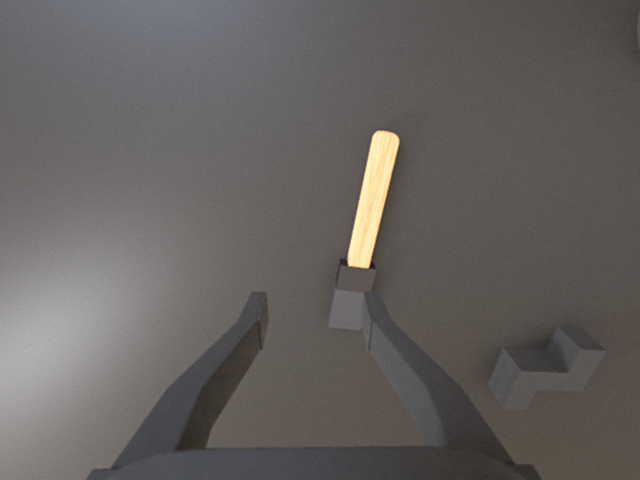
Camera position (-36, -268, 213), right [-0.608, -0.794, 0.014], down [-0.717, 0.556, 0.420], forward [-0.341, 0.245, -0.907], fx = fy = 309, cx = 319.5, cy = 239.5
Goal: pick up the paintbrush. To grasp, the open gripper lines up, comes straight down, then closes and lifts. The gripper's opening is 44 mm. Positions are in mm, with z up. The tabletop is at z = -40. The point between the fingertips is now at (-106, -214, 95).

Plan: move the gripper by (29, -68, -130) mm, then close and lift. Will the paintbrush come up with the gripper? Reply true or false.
false

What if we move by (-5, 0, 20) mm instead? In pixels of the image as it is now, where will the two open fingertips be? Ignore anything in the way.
(268, 343) and (374, 342)

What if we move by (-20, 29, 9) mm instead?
(248, 374) and (339, 373)
